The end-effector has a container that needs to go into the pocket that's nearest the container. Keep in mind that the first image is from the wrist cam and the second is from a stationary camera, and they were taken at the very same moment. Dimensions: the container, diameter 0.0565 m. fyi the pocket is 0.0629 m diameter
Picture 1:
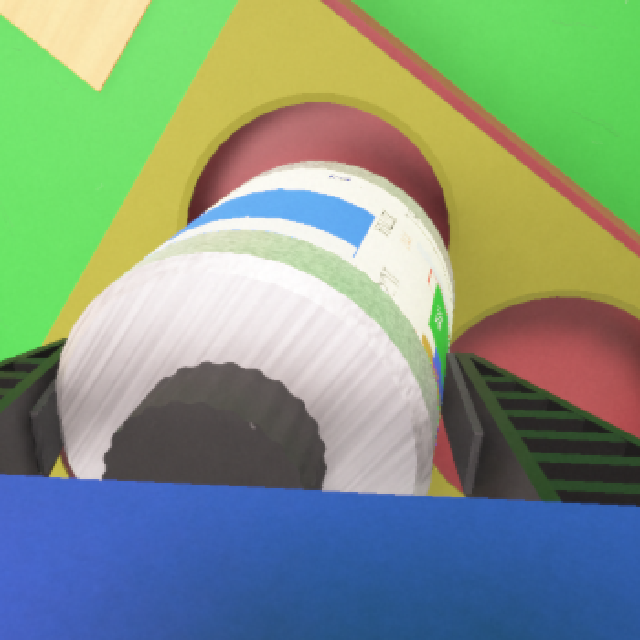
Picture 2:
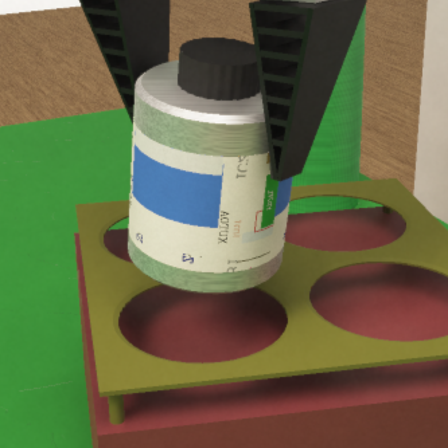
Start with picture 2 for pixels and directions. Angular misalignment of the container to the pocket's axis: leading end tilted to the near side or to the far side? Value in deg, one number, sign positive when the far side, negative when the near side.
5

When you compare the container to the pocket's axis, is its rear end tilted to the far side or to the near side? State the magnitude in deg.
Near side, 5 degrees

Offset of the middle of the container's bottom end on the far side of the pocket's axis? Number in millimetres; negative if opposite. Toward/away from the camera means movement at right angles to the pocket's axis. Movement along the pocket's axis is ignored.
5.4

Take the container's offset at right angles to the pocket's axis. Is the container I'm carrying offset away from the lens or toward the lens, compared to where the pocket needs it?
It's offset away from the lens.

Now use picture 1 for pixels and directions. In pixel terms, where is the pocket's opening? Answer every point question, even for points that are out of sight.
(314, 246)

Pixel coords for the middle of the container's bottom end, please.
(320, 296)

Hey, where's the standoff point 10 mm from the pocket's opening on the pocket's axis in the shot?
(310, 258)

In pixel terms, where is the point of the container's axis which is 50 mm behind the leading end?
(259, 400)

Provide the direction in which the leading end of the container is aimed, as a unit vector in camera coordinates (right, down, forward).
[0.26, -0.49, 0.83]

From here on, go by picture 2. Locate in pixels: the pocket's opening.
(202, 314)

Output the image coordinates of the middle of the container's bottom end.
(204, 254)

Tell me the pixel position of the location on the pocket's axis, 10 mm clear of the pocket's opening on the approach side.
(202, 291)

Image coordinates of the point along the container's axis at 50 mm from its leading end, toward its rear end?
(215, 130)

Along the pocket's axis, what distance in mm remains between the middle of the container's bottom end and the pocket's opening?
22.3 mm

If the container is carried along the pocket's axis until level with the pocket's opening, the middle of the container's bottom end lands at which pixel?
(205, 307)

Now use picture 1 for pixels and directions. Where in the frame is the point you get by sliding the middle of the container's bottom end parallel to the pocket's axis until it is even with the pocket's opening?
(326, 265)

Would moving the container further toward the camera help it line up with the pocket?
Yes
